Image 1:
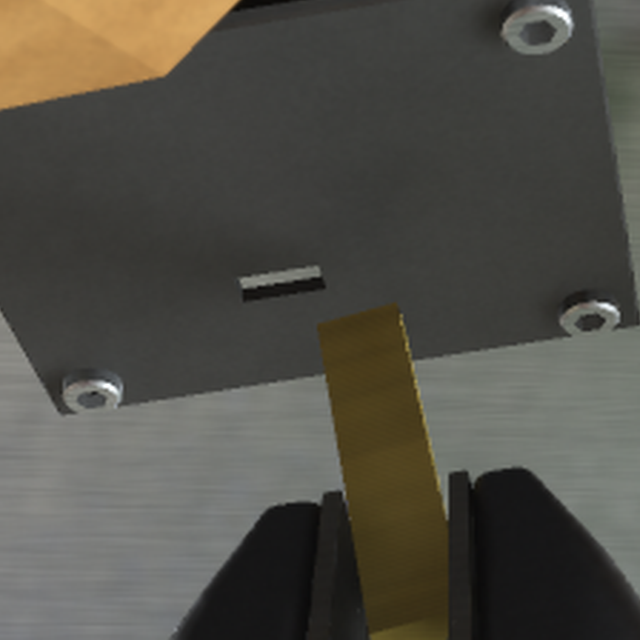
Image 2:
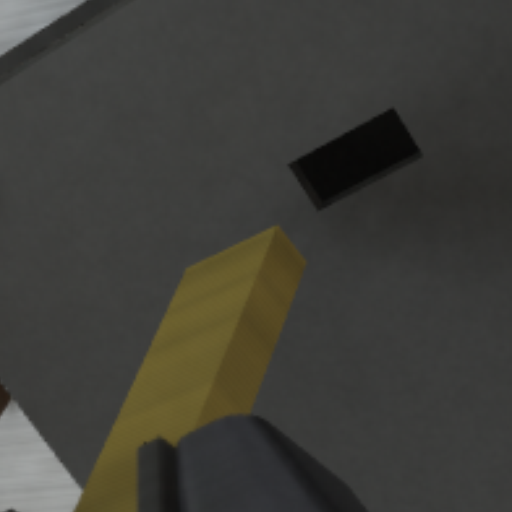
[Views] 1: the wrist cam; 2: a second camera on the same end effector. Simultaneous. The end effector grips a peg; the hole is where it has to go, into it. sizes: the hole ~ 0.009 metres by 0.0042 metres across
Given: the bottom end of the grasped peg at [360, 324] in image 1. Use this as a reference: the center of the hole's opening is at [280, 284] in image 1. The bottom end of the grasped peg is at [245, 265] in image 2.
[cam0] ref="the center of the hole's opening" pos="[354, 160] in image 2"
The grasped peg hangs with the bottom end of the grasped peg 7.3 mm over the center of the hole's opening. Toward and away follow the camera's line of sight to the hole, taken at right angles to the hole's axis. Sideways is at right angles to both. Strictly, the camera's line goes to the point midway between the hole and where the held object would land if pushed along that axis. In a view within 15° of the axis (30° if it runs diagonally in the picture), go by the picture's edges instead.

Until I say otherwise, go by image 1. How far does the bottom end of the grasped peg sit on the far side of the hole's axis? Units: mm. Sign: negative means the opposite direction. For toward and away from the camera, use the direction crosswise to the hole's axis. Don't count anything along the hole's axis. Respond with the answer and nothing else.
-2.7
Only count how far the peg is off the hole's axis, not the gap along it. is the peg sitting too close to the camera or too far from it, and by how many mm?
too close to the camera, 2.7 mm
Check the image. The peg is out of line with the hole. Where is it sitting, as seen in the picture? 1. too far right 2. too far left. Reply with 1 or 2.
1
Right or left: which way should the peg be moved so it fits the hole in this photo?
left
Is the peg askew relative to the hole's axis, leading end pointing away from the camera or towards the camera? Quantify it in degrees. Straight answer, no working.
away, 9.4 deg
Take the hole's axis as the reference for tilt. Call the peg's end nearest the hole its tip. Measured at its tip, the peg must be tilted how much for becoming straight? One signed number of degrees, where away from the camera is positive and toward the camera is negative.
-9.4°
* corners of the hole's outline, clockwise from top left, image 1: [233, 279], [318, 265], [326, 288], [242, 302]
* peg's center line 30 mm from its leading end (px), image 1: [411, 581]
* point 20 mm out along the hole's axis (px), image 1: [282, 458]
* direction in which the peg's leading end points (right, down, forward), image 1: [-0.17, -0.53, 0.83]
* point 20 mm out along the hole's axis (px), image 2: [301, 280]
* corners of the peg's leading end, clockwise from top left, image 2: [186, 268], [277, 224], [306, 261], [215, 303]
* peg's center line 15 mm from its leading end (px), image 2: [188, 401]
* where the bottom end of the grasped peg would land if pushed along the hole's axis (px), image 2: [267, 223]
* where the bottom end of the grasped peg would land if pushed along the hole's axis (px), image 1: [357, 265]
